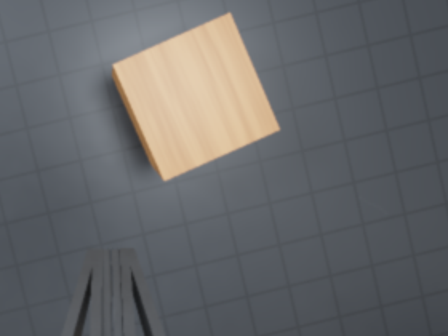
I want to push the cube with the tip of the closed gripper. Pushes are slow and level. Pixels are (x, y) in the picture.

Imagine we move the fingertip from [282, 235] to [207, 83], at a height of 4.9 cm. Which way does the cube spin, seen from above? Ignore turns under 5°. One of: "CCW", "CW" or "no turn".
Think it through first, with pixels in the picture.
In the picture, it goes mostly up.
The center of mass is at [185, 99]. Projected to the push's height, it's at [193, 98].
The push's line passes right of the center of mass.
Pushing up, right of the center of mass, turns it counterclockwise.
Answer: CCW
